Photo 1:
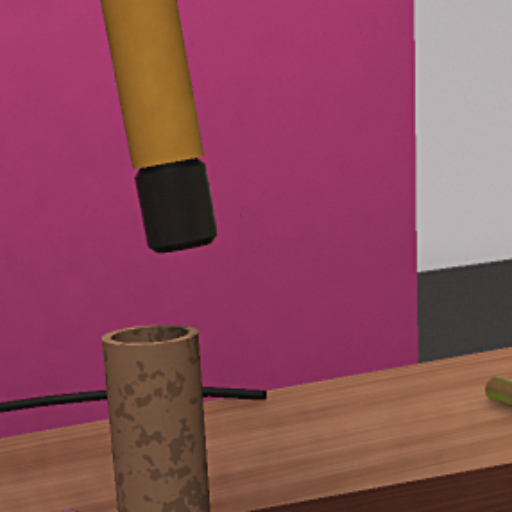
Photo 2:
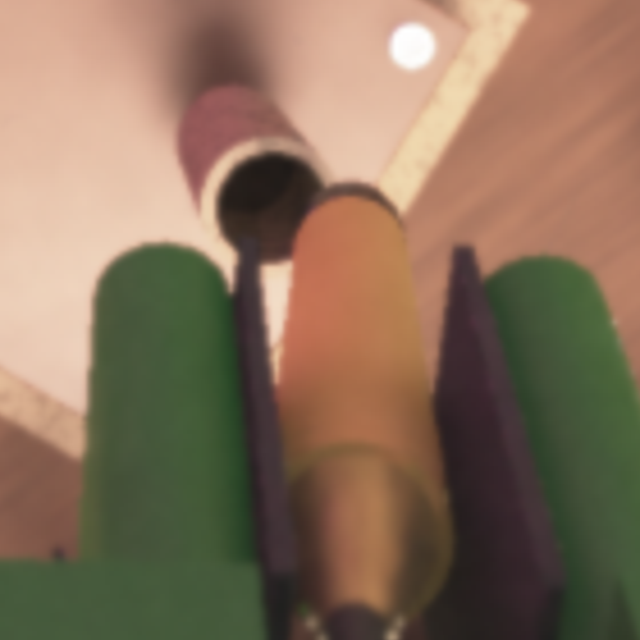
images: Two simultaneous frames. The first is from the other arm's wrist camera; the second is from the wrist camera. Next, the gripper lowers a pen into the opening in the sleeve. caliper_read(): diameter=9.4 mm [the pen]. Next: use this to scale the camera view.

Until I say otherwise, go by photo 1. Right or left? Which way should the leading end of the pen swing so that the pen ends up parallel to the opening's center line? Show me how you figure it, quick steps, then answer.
Leading end at (184, 247)
20 mm back along its center line: (155, 92)
If it were straight, that would be at (173, 89)
The difference has a component of 17.7 px left
At about 7.86 px/mm, that's 17.7 / 7.86 = 2.3 mm
Its tail end leans asin(2.3 / 20) = 7° that way, so its leading end points right
Answer: left

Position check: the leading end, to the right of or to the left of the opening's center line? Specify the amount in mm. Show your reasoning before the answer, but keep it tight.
Leading end at (184, 247), opening at (150, 334)
Gap along the axis ≈ 11.8 mm
Pushed straight in, it lands at (190, 335)
Its miss has a component of 40.1 px right
Scale that way ≈ 7.35 px/mm
Offset = 40.1 / 7.35 = 5.5 mm
Answer: 5.5 mm right

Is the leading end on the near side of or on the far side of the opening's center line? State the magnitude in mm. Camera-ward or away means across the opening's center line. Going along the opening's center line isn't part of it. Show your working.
Leading end at (184, 247), opening at (150, 334)
Gap along the axis ≈ 11.8 mm
Pushed straight in, it lands at (190, 335)
Its miss has a component of 3.5 px to the near side
Scale that way ≈ 1.47 px/mm
Offset = 3.5 / 1.47 = 2.4 mm
Answer: 2.4 mm to the near side

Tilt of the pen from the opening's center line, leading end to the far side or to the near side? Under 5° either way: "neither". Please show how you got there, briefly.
If it were straight, the pen would be seen about 83° from end-on
It's seen about 86° from end-on
Its tail end leans 86 - 83 = 3° to the far side, so its leading end points to the near side
Answer: neither

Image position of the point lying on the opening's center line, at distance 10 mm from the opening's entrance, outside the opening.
(144, 261)

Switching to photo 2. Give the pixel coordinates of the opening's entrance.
(271, 208)

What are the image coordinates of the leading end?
(350, 232)

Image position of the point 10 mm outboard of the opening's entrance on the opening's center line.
(281, 225)

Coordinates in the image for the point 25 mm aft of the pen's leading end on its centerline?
(351, 283)

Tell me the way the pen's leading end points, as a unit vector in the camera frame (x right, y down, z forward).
[0.04, -0.06, 1.00]

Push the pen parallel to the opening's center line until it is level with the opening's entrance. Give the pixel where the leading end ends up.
(334, 211)
